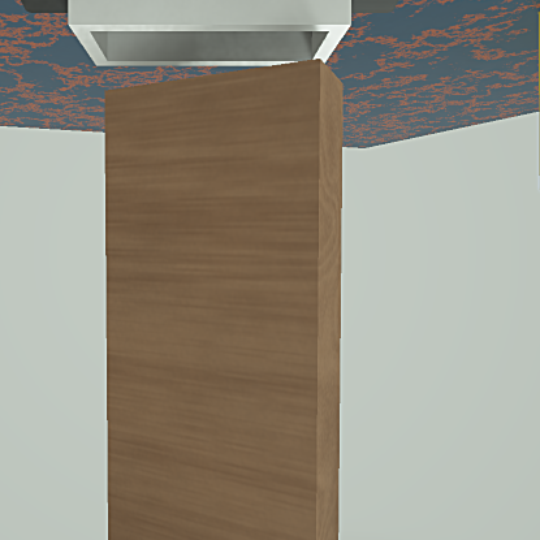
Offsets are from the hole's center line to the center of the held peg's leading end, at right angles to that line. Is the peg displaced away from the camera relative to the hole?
No
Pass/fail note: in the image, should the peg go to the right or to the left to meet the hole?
To the left
